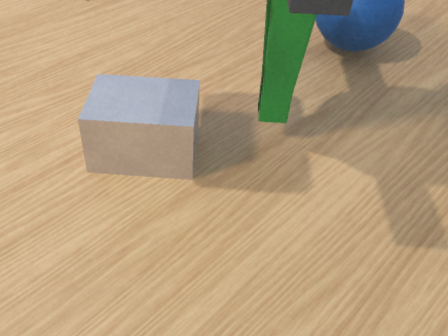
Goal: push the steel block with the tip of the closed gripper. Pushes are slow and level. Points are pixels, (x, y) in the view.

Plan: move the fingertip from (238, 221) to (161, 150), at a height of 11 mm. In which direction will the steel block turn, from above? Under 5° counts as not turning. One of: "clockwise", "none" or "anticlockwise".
anticlockwise
